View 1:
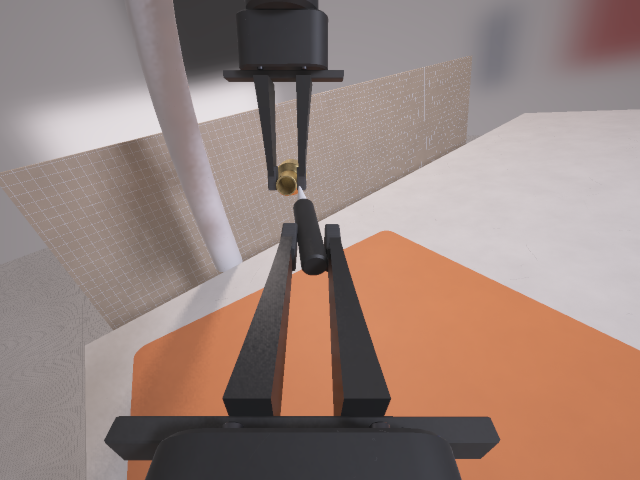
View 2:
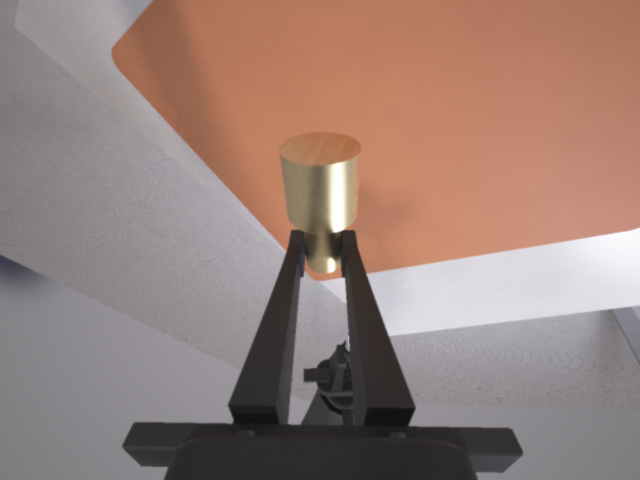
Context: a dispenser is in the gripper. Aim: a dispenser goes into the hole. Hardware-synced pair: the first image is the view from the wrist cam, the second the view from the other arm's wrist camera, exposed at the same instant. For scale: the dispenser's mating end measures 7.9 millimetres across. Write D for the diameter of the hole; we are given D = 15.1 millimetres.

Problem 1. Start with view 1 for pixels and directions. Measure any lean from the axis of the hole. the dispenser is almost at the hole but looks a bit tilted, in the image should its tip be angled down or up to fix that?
its tip should be angled down.
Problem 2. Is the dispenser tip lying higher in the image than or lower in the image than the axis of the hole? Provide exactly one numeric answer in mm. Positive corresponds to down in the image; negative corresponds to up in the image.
-10.2
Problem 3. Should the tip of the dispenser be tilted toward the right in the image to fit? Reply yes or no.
yes
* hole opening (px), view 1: (286, 185)
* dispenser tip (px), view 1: (299, 187)
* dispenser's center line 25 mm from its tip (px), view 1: (303, 204)
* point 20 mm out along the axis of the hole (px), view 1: (284, 190)
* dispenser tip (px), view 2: (347, 334)
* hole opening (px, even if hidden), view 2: (323, 261)
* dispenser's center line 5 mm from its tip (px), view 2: (348, 336)
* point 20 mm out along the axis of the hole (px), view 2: (324, 285)
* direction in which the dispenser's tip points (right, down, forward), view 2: [-0.16, -0.57, -0.80]
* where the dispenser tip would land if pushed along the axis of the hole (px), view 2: (352, 275)
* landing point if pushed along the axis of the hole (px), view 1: (302, 174)
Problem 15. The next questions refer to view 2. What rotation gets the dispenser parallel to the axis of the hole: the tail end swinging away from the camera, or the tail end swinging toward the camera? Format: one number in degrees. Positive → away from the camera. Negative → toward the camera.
-14
